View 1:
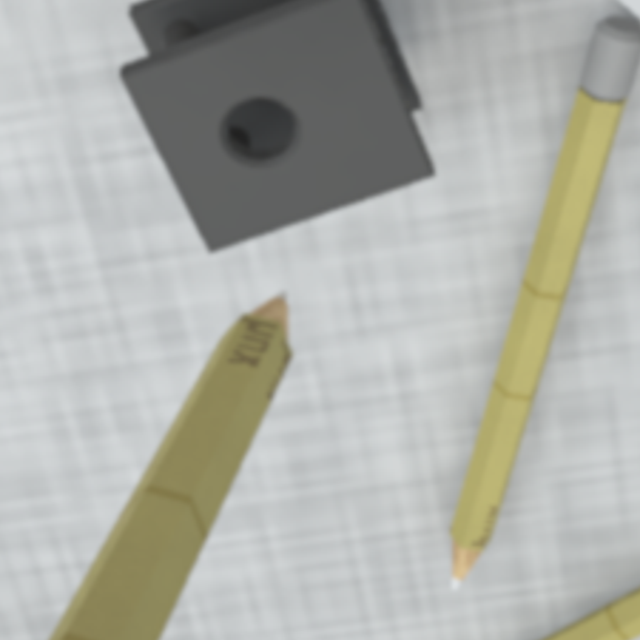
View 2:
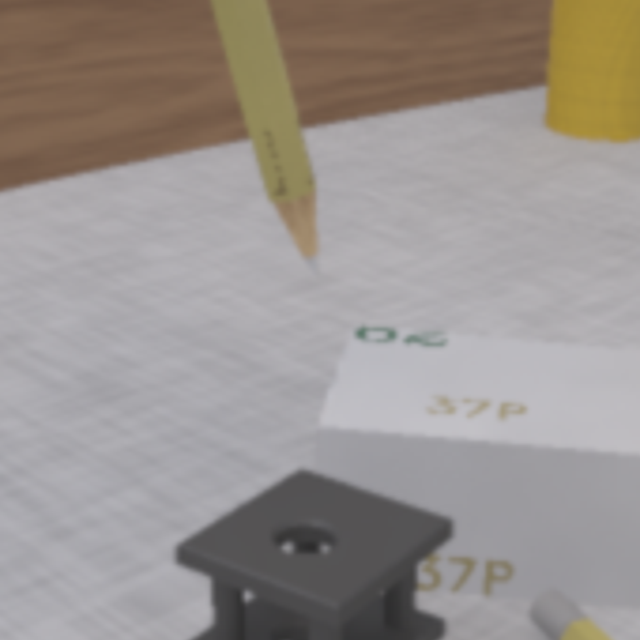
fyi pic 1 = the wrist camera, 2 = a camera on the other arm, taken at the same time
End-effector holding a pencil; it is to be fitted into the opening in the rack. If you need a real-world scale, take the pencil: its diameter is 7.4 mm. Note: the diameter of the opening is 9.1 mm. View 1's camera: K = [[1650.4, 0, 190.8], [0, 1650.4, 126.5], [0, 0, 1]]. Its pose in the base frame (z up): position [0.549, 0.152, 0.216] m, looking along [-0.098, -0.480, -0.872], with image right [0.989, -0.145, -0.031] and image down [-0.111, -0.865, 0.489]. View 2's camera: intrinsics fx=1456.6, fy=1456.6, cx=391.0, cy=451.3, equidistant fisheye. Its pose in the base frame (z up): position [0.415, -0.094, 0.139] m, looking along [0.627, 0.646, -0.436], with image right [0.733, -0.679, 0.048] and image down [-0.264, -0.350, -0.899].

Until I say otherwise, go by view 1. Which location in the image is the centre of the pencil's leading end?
(284, 293)
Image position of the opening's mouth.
(260, 132)
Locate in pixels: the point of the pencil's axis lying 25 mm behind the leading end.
(225, 407)
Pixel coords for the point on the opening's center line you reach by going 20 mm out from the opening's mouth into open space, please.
(261, 216)
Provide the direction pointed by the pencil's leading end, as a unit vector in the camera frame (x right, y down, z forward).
[0.27, -0.32, 0.91]
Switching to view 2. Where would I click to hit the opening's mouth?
(306, 536)
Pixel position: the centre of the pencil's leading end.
(315, 275)
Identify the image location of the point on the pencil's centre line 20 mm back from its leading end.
(277, 140)
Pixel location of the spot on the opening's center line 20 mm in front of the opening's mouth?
(309, 413)
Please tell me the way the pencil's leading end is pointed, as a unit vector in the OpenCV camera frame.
[0.24, 0.87, 0.43]
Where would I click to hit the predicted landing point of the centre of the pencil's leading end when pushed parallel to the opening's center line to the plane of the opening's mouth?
(308, 524)
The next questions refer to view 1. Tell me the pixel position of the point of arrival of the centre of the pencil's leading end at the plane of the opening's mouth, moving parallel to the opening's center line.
(278, 113)
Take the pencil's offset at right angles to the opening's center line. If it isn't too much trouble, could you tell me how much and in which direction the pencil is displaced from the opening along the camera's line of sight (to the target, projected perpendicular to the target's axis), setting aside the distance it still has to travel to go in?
3 mm toward the camera
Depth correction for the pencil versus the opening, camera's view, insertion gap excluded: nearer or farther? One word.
farther
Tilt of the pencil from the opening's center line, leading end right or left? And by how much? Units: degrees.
right, 13.3 degrees
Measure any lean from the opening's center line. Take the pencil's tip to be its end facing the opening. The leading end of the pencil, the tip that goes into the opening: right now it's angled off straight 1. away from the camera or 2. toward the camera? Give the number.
1
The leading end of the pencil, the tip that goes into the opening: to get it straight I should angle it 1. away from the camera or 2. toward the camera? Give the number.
2
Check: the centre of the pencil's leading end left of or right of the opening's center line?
right
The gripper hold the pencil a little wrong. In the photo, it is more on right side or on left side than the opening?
Right side
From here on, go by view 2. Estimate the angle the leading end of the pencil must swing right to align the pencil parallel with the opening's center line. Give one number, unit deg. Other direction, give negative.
-16.7
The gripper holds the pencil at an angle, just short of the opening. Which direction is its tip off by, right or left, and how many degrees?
Right, 16.7 degrees
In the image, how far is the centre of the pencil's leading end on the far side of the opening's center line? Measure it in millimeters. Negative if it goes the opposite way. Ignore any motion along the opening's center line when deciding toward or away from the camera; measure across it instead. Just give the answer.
+4
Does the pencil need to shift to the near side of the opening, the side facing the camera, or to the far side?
near
